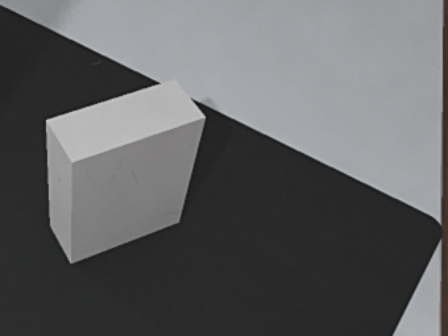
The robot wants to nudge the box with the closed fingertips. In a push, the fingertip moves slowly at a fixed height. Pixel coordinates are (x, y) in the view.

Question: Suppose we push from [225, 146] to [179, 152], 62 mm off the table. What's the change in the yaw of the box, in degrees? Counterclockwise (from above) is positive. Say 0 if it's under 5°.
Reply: 0
